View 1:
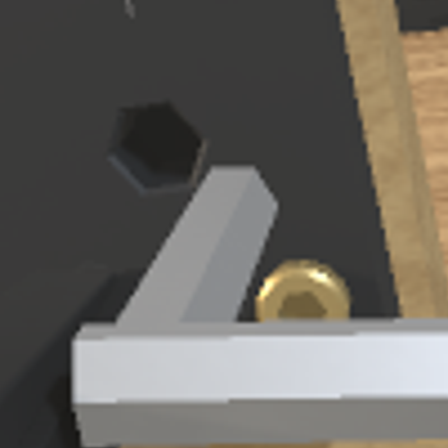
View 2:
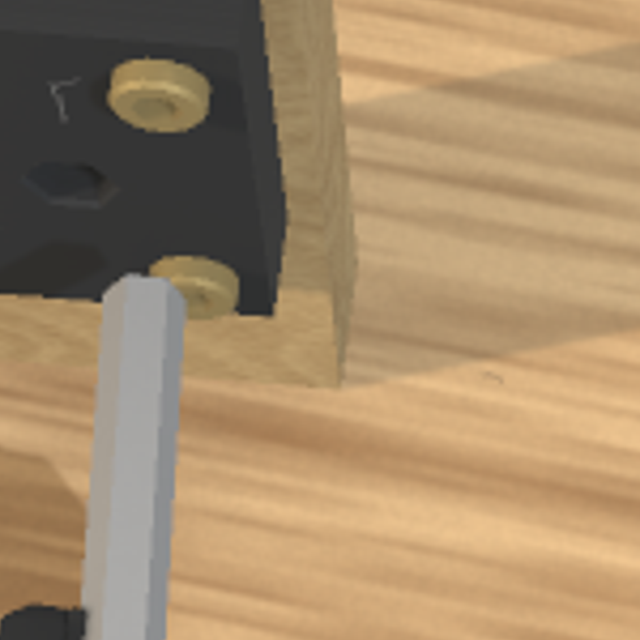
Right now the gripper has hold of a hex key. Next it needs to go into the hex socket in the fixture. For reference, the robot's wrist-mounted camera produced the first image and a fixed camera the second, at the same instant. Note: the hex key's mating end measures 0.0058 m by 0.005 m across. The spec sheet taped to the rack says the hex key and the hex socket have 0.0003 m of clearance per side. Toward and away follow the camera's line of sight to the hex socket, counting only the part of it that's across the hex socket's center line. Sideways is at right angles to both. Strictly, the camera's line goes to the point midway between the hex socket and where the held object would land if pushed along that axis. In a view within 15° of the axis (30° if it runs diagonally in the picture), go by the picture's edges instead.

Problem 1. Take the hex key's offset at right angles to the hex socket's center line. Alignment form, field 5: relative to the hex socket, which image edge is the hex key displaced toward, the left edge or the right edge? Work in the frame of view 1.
Right edge
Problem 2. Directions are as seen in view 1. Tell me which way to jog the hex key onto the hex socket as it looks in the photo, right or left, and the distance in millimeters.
Left, 6.4 millimeters
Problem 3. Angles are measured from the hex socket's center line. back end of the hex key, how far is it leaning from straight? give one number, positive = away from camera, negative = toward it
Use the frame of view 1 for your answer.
-9°
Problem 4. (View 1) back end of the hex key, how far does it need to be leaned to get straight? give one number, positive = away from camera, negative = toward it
+9°
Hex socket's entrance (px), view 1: (156, 149)
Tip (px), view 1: (235, 205)
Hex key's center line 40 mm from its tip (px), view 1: (162, 353)
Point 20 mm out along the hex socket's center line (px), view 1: (95, 243)
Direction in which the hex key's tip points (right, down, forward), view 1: [-0.07, -0.36, 0.93]
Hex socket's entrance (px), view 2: (70, 185)
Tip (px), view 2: (145, 292)
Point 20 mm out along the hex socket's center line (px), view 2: (28, 442)
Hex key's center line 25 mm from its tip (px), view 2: (124, 602)
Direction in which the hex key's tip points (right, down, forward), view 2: [0.03, -0.87, 0.49]
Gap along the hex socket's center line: 6.4 mm
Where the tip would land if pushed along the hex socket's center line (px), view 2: (157, 211)
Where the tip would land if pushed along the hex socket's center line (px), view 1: (249, 177)
